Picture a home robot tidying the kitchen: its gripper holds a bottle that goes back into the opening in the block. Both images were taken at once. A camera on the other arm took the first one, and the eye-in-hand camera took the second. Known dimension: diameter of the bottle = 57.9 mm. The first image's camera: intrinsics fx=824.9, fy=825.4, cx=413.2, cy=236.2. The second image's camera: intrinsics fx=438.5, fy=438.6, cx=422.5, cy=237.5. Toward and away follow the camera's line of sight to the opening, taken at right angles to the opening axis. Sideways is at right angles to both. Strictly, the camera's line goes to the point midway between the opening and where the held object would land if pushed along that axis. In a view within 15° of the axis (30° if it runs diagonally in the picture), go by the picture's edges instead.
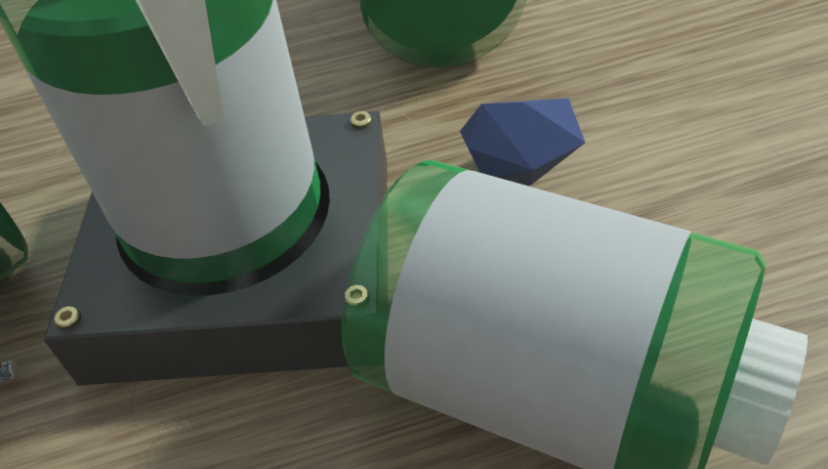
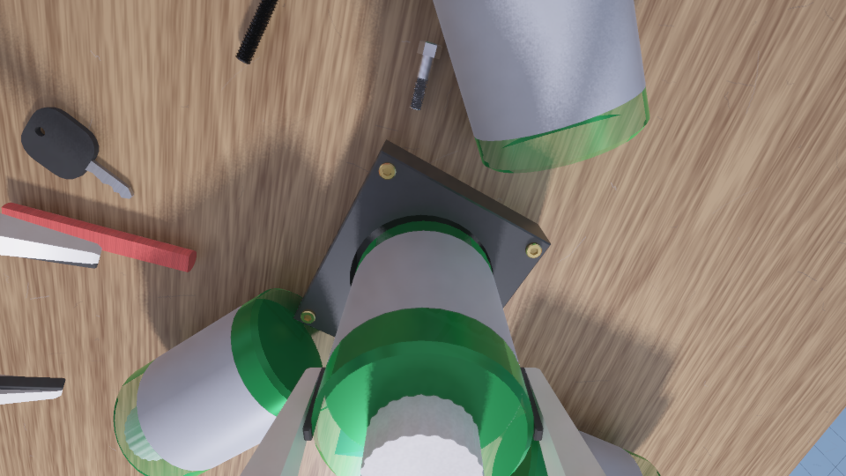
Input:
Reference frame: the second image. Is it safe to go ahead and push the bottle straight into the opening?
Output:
Yes. It's lined up and straight, so guide it straight in.
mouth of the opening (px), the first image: [223, 209]
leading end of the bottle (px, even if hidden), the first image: [221, 206]
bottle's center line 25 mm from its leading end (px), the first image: [196, 142]
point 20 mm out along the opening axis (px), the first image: [203, 158]
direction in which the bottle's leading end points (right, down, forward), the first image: [0.08, 0.65, 0.76]
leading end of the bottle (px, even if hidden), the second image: [424, 282]
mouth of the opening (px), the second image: [421, 282]
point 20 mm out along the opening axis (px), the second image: [421, 307]
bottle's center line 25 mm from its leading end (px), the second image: [423, 315]
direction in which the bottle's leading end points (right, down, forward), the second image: [0.01, -0.40, 0.92]
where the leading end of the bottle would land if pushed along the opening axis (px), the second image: [424, 282]
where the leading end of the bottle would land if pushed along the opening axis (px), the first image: [221, 207]
